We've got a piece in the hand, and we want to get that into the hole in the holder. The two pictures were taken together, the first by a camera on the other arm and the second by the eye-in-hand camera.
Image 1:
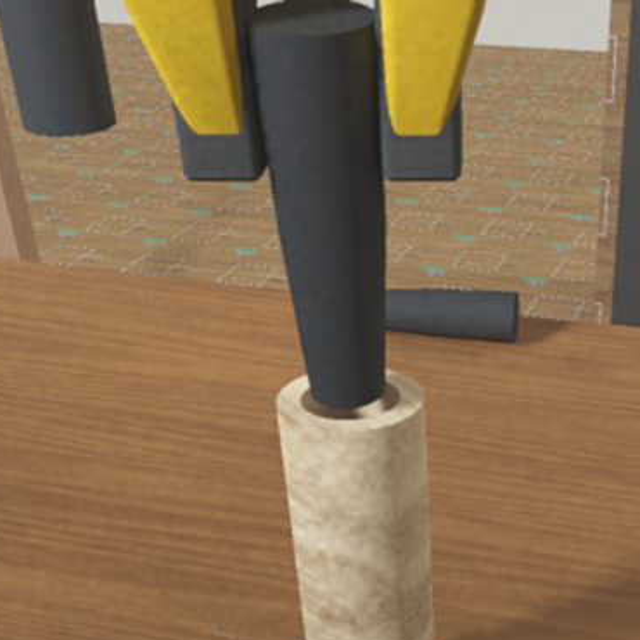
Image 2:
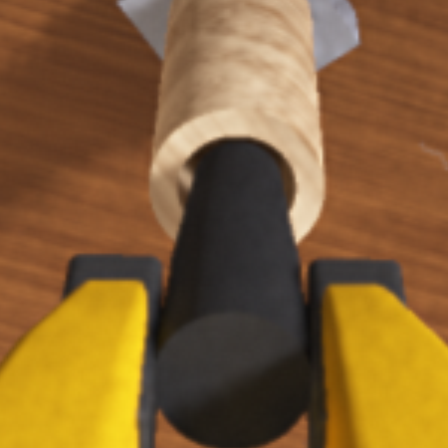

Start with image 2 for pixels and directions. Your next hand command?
Swing the piece's rear end 6.2° further from the camera, pivoting on its leading end. Shift the piece 1.9 mm further from the camera. Then guide it straight in.
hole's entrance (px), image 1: (350, 397)
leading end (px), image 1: (347, 389)
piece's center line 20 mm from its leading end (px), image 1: (333, 245)
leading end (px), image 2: (237, 183)
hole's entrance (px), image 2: (236, 189)
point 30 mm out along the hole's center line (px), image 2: (234, 337)
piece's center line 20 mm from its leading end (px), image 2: (235, 259)
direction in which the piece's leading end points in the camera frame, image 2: [0.01, -0.45, 0.89]
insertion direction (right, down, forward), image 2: [0.01, -0.54, 0.84]
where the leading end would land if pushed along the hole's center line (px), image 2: (237, 174)
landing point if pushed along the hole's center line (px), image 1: (349, 403)
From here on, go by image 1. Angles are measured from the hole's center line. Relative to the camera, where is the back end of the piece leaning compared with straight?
Toward the camera
